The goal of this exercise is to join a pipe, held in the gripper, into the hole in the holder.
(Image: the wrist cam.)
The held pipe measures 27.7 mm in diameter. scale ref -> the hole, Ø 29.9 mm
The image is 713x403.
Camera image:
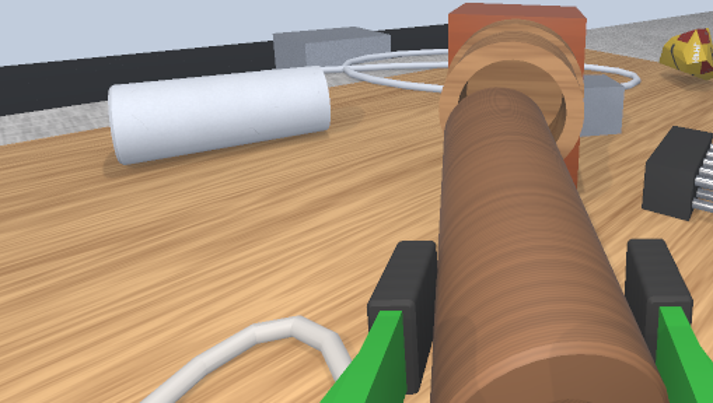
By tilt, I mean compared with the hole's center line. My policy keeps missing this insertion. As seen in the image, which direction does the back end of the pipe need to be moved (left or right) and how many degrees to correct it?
Left, 10 degrees

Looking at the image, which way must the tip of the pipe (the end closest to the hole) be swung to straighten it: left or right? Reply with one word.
right

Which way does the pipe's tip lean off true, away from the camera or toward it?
Toward

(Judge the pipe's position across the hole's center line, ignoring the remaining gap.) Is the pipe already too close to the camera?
No

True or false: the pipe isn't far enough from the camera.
False

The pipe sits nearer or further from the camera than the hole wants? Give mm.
Further, 6.1 mm.

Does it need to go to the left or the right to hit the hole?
right

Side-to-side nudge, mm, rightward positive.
3.1 mm
